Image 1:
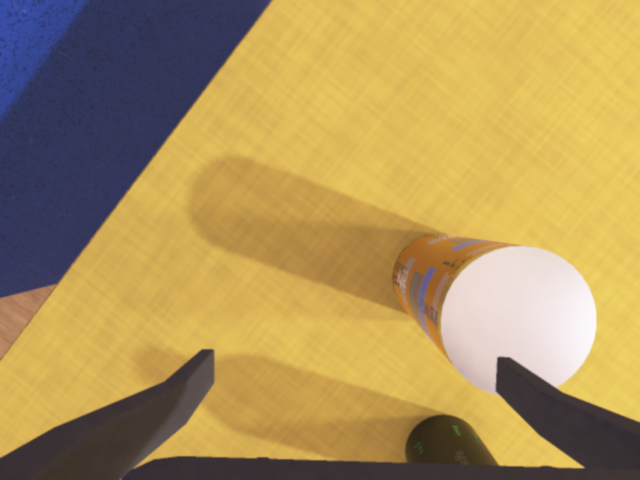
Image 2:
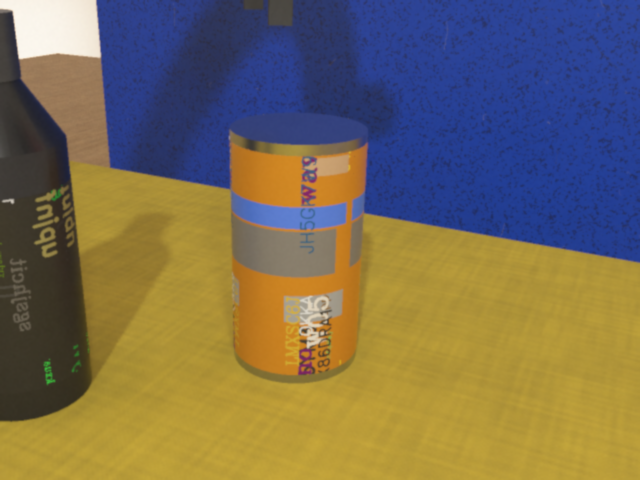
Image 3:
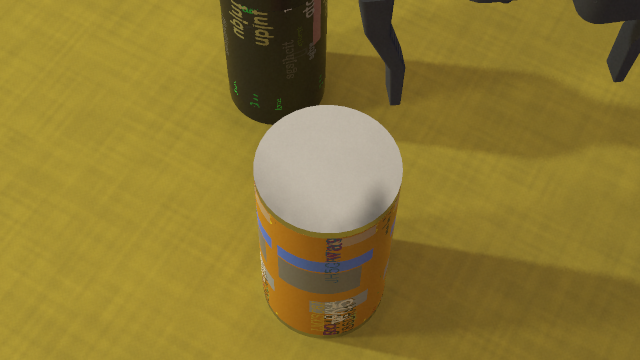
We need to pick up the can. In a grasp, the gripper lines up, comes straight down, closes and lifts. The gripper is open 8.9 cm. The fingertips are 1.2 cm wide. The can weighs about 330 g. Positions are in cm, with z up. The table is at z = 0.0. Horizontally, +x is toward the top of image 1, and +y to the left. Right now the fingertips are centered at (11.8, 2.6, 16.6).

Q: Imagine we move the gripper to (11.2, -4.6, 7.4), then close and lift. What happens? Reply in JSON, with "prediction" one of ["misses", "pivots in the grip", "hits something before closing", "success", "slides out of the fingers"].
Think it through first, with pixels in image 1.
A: Open fingertips: (391, 314) and (553, 318)
Their height above the table: 7.4 cm
Way in: clear.
The fingers overlap it by 4.8 cm from their tips.
Width at the pads: 6.4 cm
Once gripped, the pads press on it about 5° from head-on.
Weight: about 330 g
Center of mass: (466, 294), 1.0 cm horizontally from the middle of where it's gripped
The pads can hold that.
Answer: {"prediction": "success"}

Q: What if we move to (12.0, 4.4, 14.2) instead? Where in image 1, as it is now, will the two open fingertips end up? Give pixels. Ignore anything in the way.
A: (184, 338) and (418, 344)
